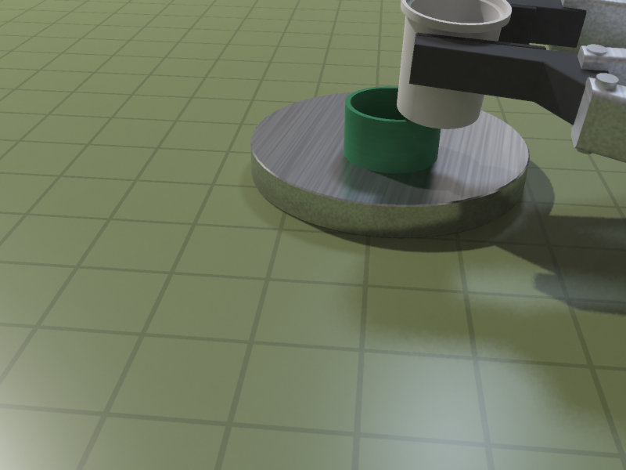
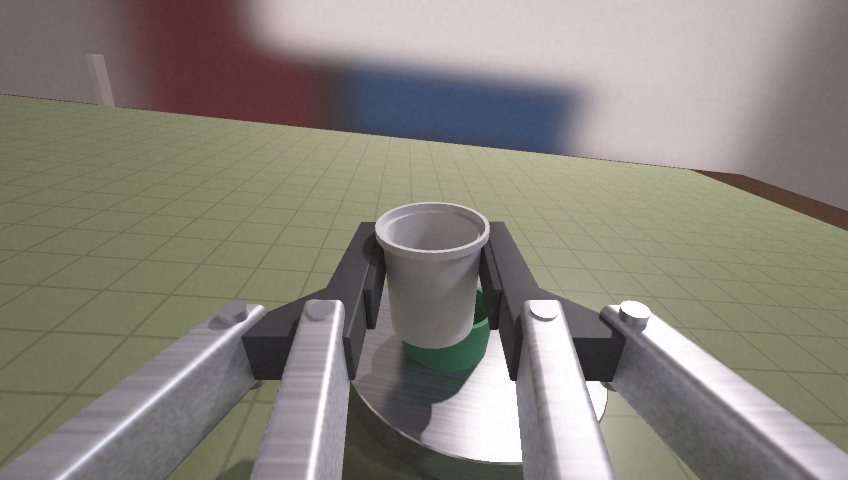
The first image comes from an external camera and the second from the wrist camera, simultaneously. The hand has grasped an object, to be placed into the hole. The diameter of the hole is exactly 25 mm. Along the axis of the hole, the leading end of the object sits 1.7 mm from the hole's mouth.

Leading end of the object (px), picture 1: (438, 108)
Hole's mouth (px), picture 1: (394, 103)
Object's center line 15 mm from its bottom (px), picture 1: (446, 57)
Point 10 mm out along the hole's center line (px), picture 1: (396, 68)
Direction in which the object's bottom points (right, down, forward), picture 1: [-0.05, 0.78, 0.62]
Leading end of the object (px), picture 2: (432, 319)
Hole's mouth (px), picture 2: (450, 300)
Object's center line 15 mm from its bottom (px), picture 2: (432, 274)
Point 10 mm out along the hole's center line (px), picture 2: (455, 273)
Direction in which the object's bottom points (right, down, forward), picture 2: [0.01, 0.88, 0.48]
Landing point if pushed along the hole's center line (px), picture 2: (431, 323)
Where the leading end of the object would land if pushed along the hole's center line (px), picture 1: (437, 113)
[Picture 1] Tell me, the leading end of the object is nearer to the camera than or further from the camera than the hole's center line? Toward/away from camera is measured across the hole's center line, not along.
Nearer
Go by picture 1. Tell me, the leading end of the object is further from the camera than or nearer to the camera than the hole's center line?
Nearer
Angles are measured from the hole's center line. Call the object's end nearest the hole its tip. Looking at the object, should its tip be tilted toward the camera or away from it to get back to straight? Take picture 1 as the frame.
toward
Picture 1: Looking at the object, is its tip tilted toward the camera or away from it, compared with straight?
away
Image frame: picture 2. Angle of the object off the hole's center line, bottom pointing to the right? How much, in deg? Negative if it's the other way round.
+7
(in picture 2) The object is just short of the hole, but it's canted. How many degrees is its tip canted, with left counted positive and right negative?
-7°
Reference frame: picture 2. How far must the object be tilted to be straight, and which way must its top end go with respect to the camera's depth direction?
4 degrees, top end away from the camera
